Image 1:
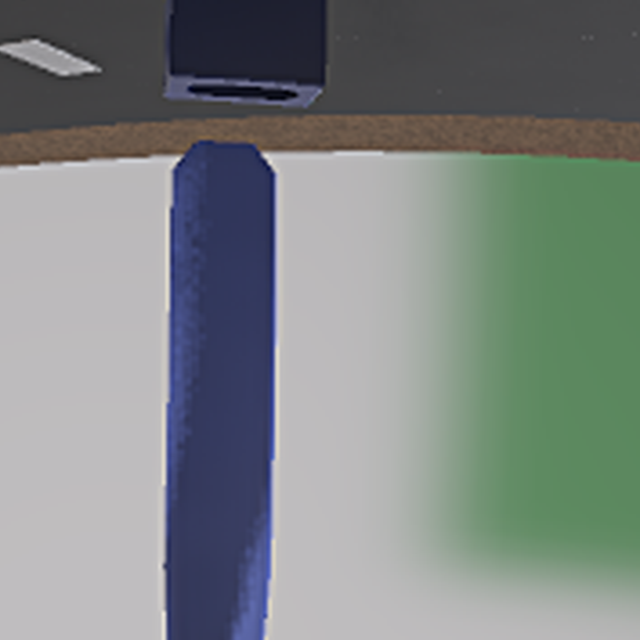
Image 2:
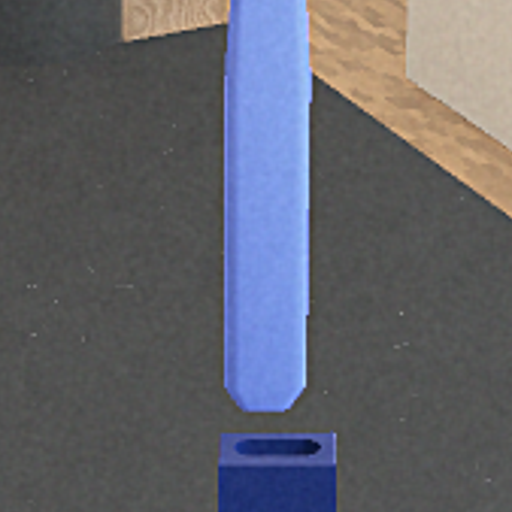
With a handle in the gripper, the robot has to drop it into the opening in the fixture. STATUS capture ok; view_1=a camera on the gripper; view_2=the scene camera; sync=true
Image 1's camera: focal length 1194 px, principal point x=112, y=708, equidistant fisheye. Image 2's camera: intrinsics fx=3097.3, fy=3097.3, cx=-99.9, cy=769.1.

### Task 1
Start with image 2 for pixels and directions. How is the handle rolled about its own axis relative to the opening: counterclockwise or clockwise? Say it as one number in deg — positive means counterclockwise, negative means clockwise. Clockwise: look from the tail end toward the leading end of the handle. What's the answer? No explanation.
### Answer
2

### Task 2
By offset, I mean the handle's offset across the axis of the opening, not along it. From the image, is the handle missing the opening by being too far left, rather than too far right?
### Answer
Yes

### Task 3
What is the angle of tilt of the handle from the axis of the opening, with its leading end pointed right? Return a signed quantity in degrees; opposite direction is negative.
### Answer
0

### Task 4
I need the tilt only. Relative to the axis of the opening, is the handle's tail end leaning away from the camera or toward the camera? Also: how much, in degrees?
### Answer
Away, 8°
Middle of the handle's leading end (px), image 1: x=224, y=145
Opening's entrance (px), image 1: x=242, y=92
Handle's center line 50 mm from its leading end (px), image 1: x=218, y=512
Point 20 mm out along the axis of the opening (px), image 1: x=238, y=233
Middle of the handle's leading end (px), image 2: x=264, y=407
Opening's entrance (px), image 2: x=277, y=447
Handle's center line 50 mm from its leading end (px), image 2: x=267, y=120
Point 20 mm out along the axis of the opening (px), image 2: x=278, y=342
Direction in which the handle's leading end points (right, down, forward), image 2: [0.04, 0.90, 0.43]
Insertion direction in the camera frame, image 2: [0.06, 0.83, 0.55]
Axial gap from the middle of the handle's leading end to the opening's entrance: 7.8 mm
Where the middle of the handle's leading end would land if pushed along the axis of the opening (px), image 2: x=264, y=447
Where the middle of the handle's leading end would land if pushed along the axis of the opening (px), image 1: x=225, y=91
